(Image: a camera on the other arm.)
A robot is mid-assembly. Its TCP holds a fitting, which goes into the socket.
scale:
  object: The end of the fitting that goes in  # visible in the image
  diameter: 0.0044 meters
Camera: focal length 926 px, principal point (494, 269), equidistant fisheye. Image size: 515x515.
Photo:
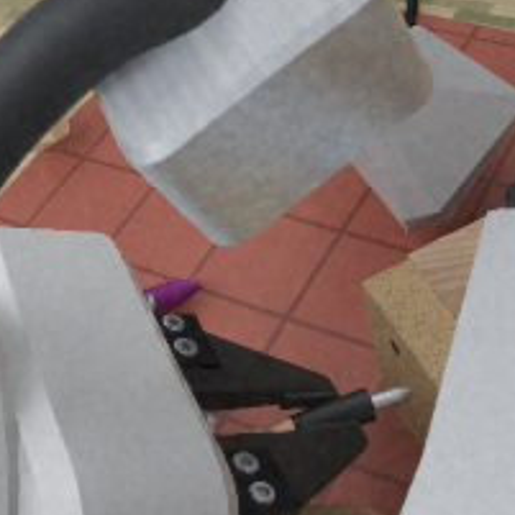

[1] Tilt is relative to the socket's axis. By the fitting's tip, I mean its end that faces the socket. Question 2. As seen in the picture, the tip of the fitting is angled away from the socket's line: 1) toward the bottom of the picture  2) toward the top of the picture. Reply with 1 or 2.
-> 1
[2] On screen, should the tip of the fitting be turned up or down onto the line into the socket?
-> up
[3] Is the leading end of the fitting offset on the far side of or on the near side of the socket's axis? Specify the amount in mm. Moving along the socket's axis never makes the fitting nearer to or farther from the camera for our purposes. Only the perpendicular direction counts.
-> Can't tell exactly from this view: somewhere between 21.0 mm to the near side and 8.0 mm to the near side. I'd look again from closer, or from another side.
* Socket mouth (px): (395, 348)
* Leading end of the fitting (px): (409, 391)
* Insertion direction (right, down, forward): [0.84, -0.43, 0.34]
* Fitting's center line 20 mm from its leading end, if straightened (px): (339, 429)
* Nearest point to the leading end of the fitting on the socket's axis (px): (380, 355)
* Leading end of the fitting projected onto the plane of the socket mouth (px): (425, 383)
